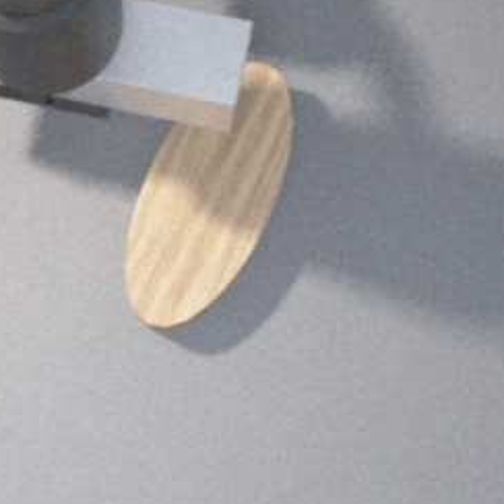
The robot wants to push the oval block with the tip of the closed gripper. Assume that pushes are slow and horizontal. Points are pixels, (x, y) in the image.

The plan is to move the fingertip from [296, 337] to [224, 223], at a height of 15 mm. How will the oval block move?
It slides along with almost no turn.
